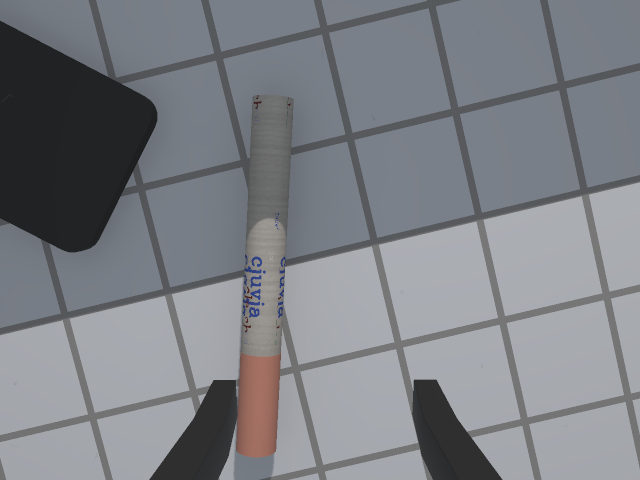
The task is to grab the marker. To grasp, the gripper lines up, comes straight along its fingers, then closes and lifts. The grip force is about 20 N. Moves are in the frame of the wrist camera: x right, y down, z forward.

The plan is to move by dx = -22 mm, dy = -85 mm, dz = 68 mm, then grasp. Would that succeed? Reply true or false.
false
